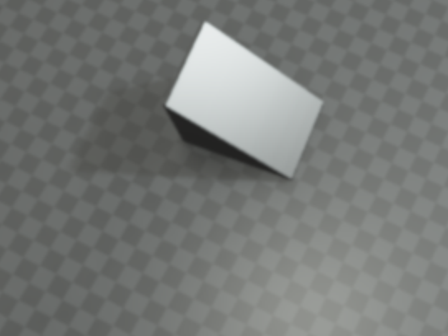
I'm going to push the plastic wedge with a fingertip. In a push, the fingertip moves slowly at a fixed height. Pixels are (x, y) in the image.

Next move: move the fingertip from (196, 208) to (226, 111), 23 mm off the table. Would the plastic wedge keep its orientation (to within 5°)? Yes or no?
Yes
